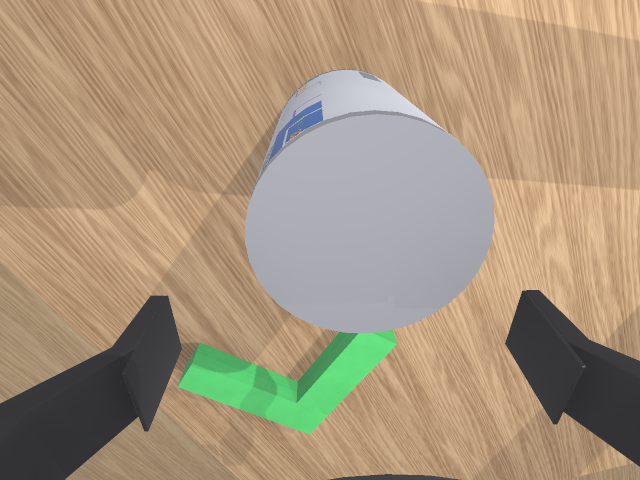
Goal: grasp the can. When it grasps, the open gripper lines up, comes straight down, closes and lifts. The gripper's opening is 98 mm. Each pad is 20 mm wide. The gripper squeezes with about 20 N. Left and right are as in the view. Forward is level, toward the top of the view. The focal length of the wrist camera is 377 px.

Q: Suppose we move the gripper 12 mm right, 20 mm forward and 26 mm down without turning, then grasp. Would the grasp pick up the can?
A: Yes.

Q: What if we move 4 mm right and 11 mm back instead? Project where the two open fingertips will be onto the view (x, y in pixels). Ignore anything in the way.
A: (195, 351) and (516, 346)

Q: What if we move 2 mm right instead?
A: (183, 322) and (520, 317)

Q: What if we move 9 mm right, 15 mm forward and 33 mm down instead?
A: (225, 223) and (506, 220)

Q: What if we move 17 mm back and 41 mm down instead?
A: (215, 285) and (456, 281)

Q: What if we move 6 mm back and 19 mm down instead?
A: (197, 297) and (483, 292)

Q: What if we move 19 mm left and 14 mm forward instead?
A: (96, 285) and (457, 280)

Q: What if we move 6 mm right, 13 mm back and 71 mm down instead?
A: (241, 240) and (449, 237)

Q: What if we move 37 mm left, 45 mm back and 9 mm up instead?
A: (80, 446) and (378, 441)
